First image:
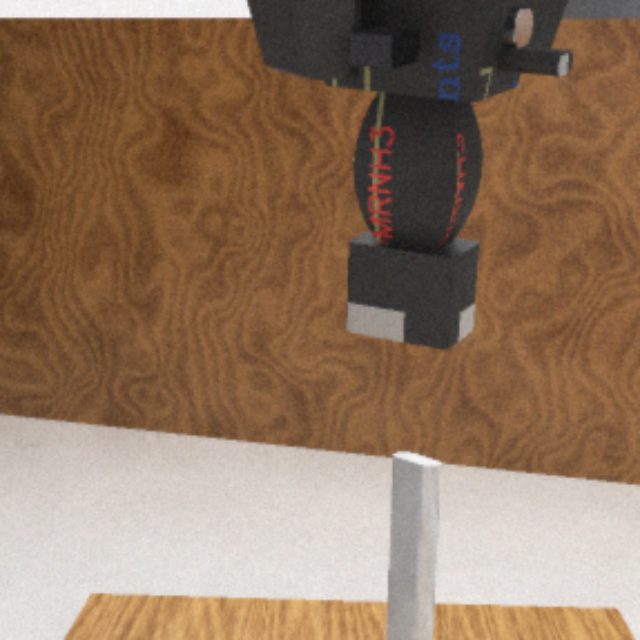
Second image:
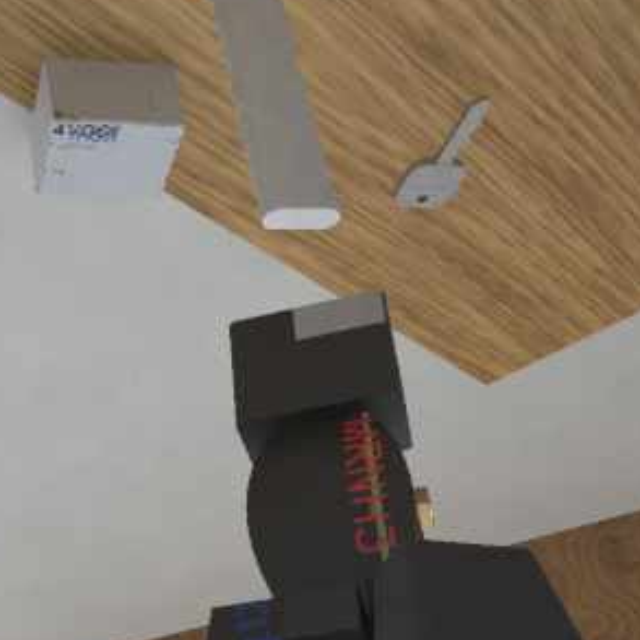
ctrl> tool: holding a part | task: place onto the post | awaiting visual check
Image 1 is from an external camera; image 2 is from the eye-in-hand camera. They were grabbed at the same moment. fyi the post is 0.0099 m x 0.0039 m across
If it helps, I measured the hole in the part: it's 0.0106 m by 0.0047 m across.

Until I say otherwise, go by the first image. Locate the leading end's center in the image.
(409,331)
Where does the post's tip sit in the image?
(417,458)
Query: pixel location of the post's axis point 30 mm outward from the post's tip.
(425,265)
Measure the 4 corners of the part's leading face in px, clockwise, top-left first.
(344,332), (374,313), (474,331), (447,351)
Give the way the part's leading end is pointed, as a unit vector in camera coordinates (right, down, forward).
[-0.03, 0.89, 0.46]
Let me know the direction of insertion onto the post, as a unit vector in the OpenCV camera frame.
[-0.03, 0.96, 0.28]
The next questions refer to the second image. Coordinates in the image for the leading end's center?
(312,334)
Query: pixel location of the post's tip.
(301,219)
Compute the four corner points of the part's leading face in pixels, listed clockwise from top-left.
(227,321), (383,286), (396,347), (249,378)
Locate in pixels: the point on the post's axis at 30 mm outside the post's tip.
(356,437)
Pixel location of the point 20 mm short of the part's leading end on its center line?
(332,492)
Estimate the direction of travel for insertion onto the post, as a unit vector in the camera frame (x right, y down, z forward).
[-0.14, -0.90, 0.41]
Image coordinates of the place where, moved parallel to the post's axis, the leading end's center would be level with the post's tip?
(274,180)
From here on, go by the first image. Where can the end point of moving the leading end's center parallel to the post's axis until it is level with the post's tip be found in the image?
(403,471)
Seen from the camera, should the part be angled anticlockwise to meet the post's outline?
No
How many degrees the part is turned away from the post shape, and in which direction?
28° counterclockwise
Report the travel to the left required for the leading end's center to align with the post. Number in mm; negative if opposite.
-2.0
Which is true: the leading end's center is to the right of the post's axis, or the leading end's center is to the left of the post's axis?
Left
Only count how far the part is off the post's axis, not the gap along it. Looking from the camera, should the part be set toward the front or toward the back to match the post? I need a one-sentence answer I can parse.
It should be set toward the back.
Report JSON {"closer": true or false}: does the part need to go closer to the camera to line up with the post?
{"closer": false}
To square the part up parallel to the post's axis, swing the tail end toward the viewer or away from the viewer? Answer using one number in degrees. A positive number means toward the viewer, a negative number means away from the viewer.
-11
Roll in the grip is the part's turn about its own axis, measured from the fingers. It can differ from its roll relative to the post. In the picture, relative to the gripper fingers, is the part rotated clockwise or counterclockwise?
It's rotated counterclockwise.
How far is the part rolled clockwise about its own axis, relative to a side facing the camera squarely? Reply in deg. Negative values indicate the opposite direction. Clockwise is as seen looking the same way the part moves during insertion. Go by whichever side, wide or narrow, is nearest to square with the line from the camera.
+23
